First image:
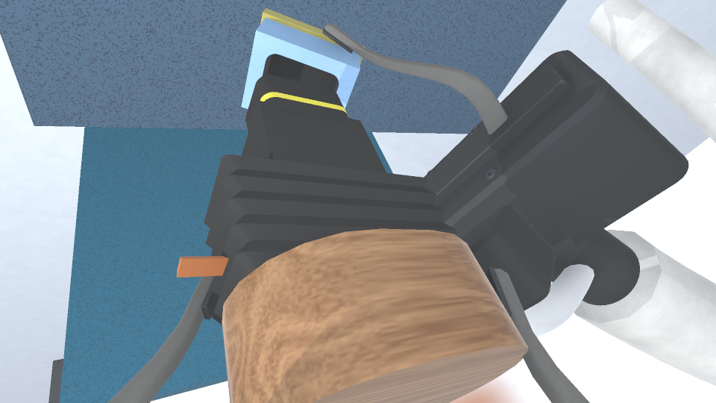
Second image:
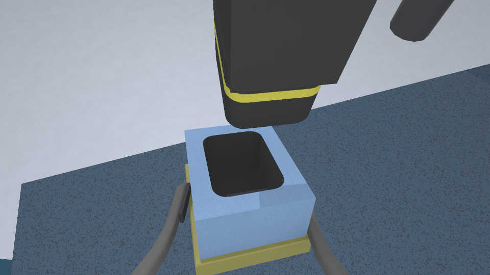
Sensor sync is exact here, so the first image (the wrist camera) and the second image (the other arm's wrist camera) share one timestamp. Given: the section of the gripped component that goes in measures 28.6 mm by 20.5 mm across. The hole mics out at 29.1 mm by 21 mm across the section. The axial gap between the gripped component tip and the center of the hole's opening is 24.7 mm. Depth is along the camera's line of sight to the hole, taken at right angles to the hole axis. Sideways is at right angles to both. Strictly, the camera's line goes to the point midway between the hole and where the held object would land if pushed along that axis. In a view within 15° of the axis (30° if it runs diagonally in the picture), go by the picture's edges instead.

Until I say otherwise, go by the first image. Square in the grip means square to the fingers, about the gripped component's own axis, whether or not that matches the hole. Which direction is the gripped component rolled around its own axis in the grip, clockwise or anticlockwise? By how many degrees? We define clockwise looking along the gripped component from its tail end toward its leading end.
25° clockwise

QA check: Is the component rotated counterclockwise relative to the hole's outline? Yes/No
No

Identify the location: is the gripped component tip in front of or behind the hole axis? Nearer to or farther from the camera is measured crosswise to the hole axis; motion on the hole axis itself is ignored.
in front

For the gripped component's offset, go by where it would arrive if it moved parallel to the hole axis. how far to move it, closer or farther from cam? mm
farther, 4.7 mm

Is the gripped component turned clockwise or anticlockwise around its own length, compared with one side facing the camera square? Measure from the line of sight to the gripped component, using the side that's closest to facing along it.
clockwise

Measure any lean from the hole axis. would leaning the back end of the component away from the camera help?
no

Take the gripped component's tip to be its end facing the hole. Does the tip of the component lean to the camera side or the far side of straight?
It leans to the camera side, by 3°.
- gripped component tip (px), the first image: (292, 106)
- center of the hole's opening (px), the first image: (298, 88)
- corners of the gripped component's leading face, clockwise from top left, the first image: (260, 72), (338, 90), (318, 134), (244, 122)
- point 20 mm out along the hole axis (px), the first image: (290, 111)
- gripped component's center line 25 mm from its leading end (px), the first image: (308, 155)
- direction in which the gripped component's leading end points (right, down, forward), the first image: [-0.31, -0.74, 0.60]
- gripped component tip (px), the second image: (258, 84)
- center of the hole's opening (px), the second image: (240, 158)
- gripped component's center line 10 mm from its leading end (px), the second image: (262, 54)
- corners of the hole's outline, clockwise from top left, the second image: (201, 136), (258, 129), (288, 186), (214, 199)
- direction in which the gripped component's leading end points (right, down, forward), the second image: [-0.05, 0.55, 0.83]
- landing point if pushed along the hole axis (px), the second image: (254, 156)
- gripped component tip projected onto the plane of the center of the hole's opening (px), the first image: (301, 77)

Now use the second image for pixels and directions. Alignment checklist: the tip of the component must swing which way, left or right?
right
